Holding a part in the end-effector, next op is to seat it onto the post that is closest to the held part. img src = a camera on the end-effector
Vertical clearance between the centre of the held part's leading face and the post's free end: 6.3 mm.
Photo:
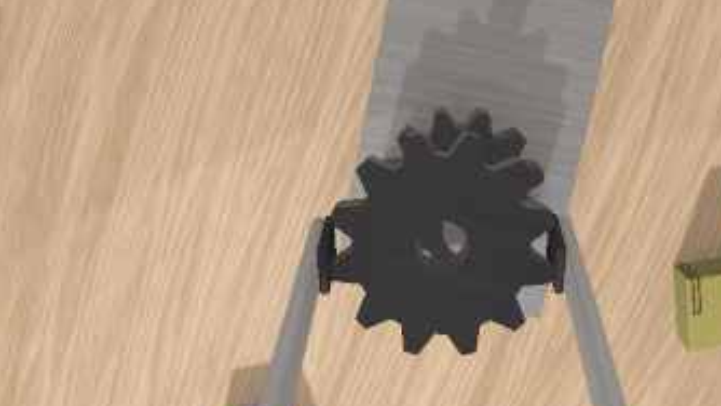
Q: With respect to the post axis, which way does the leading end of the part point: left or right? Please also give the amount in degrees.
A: 0 degrees
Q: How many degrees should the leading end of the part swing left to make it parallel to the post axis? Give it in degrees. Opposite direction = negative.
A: 0
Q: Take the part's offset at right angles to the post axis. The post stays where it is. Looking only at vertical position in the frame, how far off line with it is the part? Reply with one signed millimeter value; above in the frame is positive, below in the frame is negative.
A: +1 mm
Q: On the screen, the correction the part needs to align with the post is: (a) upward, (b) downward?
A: (b) downward
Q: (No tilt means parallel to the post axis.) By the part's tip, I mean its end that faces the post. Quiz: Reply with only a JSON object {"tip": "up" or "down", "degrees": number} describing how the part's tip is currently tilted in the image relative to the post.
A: {"tip": "down", "degrees": 6}
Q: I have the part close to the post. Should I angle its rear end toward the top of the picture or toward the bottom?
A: Bottom
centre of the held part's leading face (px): x=441, y=236
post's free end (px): x=465, y=234
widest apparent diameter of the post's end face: 44 px
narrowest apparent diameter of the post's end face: 43 px
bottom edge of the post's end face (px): x=465, y=255
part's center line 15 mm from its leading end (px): x=442, y=245
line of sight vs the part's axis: 9 degrees
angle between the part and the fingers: 20 degrees
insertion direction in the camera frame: [0.08, -0.17, 0.98]
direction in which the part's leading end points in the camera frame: [0.07, -0.07, 0.99]
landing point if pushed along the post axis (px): x=441, y=230
